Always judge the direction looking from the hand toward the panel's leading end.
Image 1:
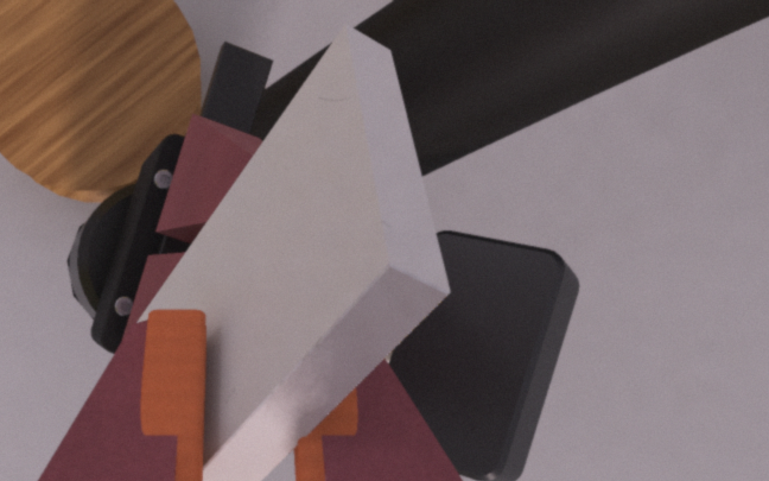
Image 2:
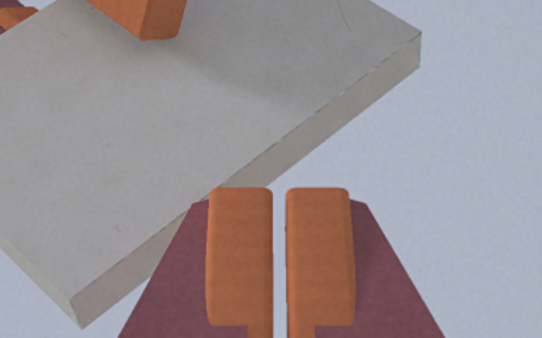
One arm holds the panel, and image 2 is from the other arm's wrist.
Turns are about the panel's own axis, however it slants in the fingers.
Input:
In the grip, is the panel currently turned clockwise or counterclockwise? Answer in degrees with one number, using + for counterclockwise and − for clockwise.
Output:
-30

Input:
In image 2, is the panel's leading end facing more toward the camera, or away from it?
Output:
Toward
